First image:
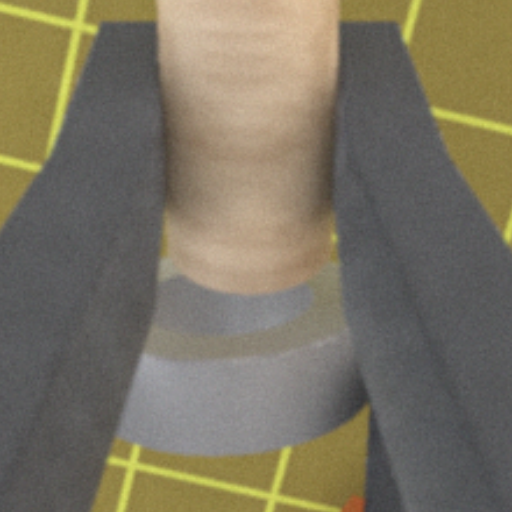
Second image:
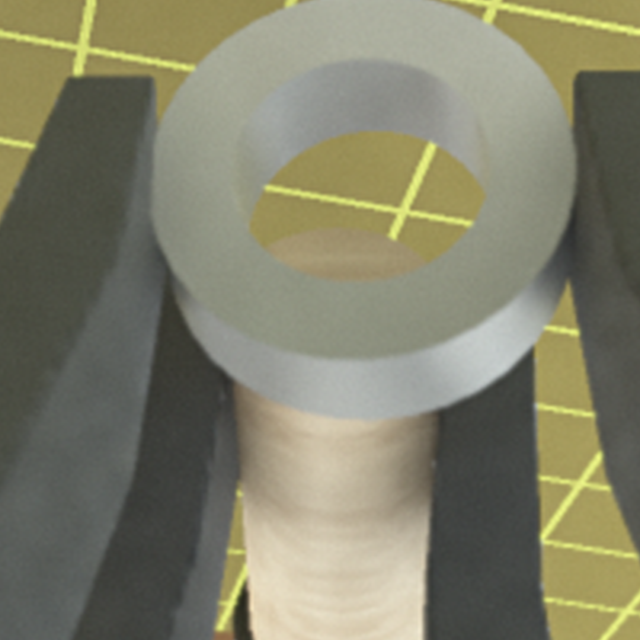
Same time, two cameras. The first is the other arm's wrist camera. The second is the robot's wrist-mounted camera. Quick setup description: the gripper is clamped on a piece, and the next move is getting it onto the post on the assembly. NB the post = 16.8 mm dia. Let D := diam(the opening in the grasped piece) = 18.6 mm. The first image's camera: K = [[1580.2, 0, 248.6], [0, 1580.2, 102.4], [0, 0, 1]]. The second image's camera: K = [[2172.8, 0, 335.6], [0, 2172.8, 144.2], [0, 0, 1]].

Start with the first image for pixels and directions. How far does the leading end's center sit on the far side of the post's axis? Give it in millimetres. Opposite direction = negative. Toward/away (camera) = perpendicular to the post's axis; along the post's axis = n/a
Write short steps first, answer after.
The first image: leading end at [225, 299], post at [249, 243]
The second image: leading end at [370, 235], post at [336, 305]
Let g be the gap along the axis, d the offset away from the first image's camera, and s the offset to the right in the first image
s ≈ -2.6 mm
In the first image it looks 5.8 mm out along the axis: 0.81 g - 0.58 d - 0.01 s = 5.8
In the second image it looks 5.2 mm out along the axis: 0.67 g + 0.73 d + 0.1 s = 5.2
Solving: g = 7.5 mm, d = 0.6 mm
Answer: 0.6
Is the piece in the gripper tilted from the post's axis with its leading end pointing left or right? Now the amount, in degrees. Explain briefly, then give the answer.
Leading end at [225, 299]
10 mm back along its center line: [230, 386]
If it were straight, that would be at [226, 373]
The difference has a component of 3.6 px right
At about 9.33 px/mm, that's 3.6 / 9.33 = 0.4 mm
Its back end leans asin(0.4 / 10) = 2° that way, so its leading end points left
Answer: 2 degrees left
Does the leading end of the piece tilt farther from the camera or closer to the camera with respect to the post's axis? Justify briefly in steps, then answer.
Leading end at [225, 299]
10 mm back along its center line: [230, 386]
If it were straight, that would be at [226, 373]
The difference has a component of 16.1 px closer to the camera
At about 6.15 px/mm, that's 16.1 / 6.15 = 2.6 mm
Its back end leans asin(2.6 / 10) = 15° that way, so its leading end points farther from the camera
Answer: Farther
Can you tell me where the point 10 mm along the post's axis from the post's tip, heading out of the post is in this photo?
[250, 321]
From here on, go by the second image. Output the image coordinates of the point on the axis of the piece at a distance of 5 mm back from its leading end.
[365, 202]
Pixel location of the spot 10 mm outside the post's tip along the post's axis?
[334, 214]
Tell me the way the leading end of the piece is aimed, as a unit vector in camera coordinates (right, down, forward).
[0.09, 0.52, 0.85]
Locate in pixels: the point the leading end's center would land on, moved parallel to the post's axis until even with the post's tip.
[371, 302]
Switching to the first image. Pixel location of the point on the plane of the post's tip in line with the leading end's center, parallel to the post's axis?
[224, 241]
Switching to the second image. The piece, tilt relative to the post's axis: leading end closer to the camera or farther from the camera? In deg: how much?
15 degrees farther
